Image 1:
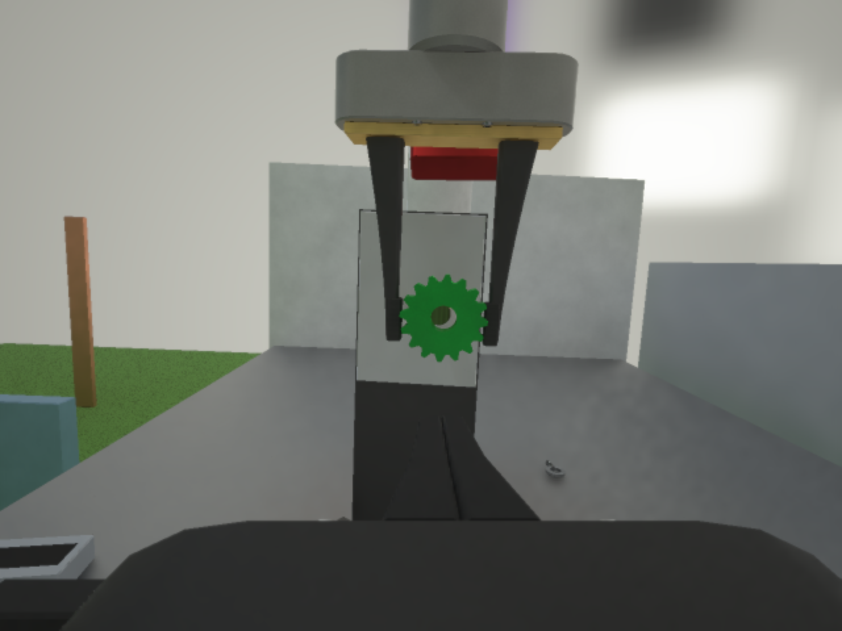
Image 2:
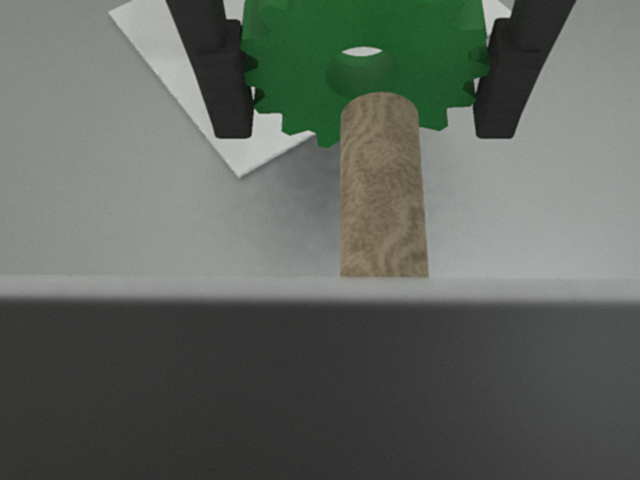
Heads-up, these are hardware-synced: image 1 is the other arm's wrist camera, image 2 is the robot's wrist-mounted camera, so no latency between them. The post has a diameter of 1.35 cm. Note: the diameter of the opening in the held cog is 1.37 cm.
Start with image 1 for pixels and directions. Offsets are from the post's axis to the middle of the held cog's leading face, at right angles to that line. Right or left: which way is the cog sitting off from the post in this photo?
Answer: right

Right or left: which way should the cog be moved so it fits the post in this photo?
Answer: left

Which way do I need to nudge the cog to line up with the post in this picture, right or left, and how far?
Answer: Left, 2.8 mm
